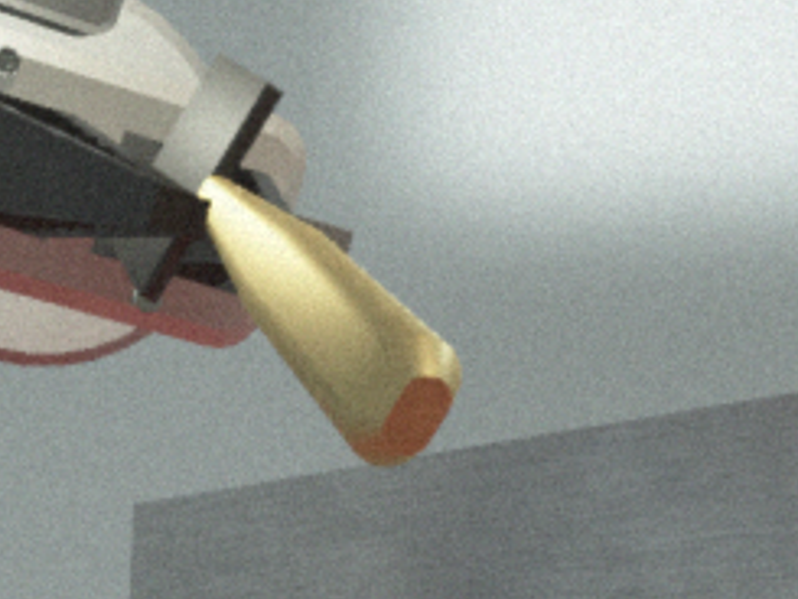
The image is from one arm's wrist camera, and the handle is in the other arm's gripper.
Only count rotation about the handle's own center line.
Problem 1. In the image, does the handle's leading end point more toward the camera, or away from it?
Toward
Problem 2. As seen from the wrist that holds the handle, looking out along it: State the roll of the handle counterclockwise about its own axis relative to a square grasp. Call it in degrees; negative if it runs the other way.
14
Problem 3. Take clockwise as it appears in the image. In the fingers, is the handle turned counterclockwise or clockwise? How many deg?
14 degrees clockwise
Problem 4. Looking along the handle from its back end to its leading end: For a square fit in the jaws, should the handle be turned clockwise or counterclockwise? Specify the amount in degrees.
14 degrees clockwise
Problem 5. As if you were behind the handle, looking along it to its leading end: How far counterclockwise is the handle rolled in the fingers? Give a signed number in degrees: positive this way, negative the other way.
14
